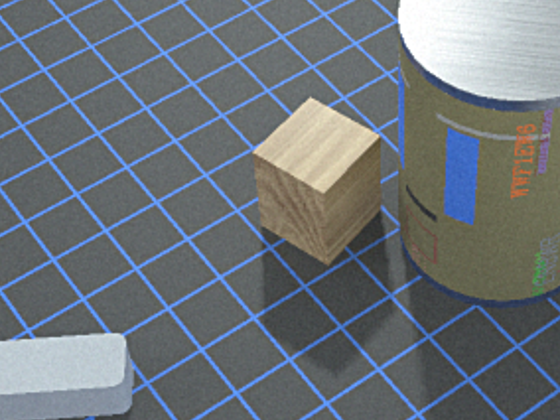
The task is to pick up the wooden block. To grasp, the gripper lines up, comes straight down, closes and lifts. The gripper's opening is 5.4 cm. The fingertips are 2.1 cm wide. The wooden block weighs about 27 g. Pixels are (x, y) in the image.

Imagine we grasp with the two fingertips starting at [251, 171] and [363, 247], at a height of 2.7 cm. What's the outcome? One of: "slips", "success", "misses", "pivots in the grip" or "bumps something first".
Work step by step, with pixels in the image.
Way in: clear.
The fingers overlap it by 1.5 cm from their tips.
Width at the pads: 3.2 cm
Once gripped, the pads press on it head-on.
Weight: about 27 g
Center of mass: [319, 181], 1.3 cm horizontally from the middle of where it's gripped
The pads can hold that.
Answer: success
